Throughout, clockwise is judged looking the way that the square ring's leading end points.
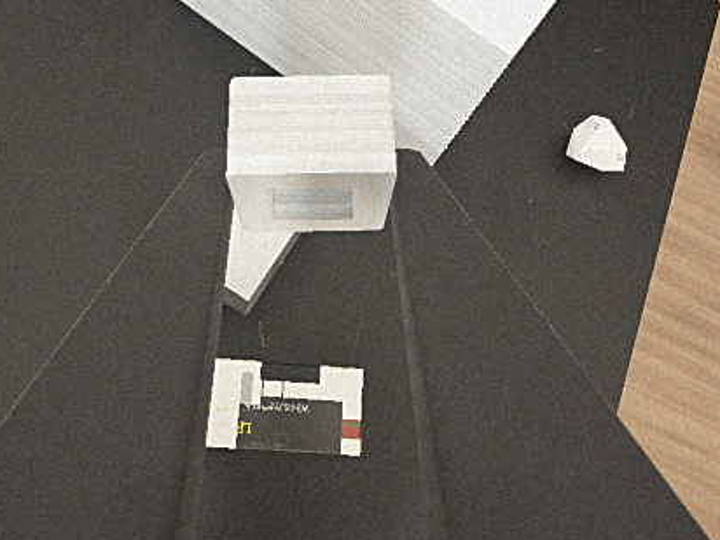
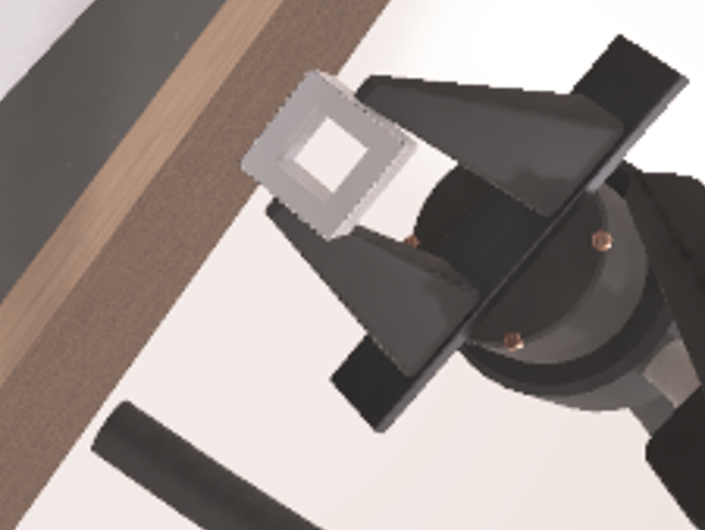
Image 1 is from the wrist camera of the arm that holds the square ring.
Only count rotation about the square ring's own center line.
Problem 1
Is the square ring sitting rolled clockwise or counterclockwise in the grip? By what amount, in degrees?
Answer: 1 degree counterclockwise
